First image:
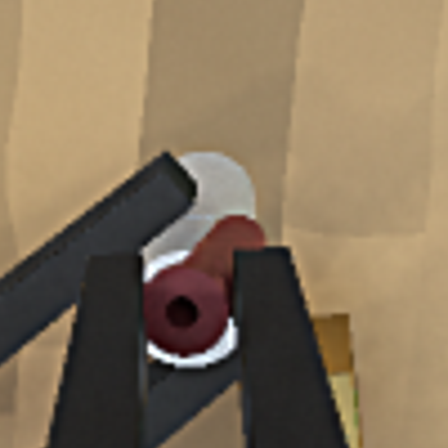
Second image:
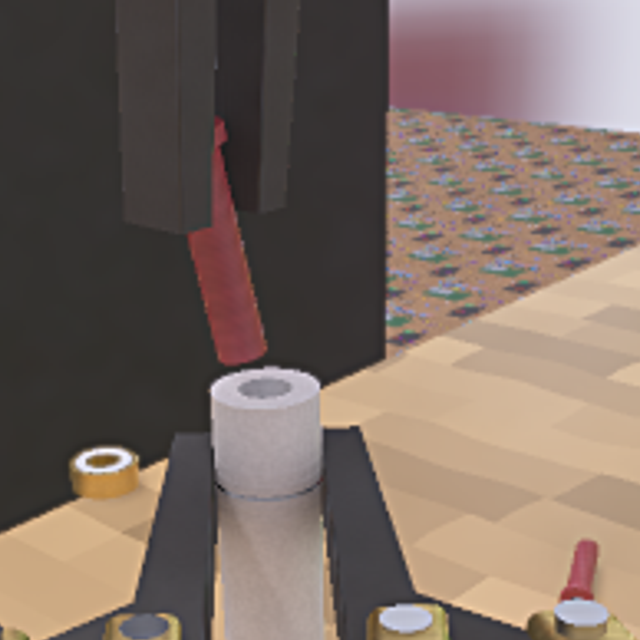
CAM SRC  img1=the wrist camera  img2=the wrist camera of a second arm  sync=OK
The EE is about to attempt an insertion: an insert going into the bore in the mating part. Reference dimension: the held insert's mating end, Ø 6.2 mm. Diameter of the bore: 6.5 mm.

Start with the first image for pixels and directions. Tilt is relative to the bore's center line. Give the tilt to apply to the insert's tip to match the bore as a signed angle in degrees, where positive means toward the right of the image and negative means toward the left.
-9°
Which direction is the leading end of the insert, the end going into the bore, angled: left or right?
right
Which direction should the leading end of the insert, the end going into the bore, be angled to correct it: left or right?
left
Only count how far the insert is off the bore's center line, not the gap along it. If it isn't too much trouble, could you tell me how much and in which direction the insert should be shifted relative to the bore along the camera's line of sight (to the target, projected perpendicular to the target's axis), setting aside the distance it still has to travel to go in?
8.3 mm away from the camera
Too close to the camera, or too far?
Too close.
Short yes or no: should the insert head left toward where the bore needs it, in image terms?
Yes
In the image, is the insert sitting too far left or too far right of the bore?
Right
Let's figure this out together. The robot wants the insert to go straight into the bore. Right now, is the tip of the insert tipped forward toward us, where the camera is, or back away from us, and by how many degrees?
Back away from us, 6 degrees.
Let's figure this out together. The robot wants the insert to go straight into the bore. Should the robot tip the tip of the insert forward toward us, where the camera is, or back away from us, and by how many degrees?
Forward toward us, 6 degrees.
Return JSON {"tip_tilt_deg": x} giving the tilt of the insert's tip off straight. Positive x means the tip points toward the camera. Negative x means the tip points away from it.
{"tip_tilt_deg": -6}
